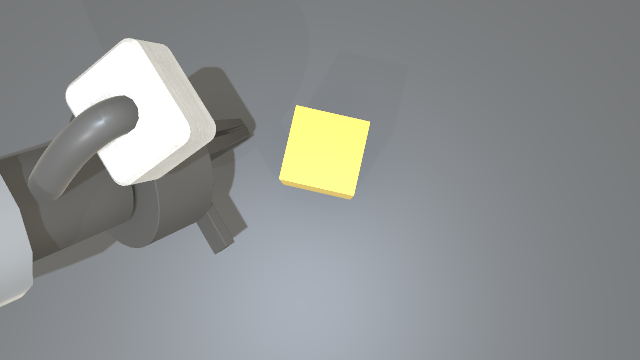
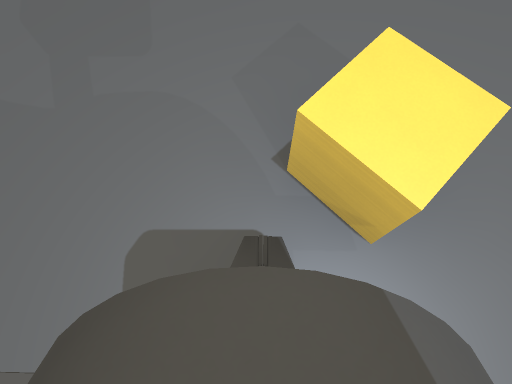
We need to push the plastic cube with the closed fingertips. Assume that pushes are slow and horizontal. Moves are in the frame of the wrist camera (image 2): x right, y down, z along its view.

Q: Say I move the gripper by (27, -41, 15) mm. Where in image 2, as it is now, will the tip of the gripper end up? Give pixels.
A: (338, 120)

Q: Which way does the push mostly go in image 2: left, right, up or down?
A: up

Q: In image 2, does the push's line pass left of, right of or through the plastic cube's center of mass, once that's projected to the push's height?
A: Left of it

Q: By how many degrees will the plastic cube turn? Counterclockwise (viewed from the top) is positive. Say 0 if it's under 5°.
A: -37
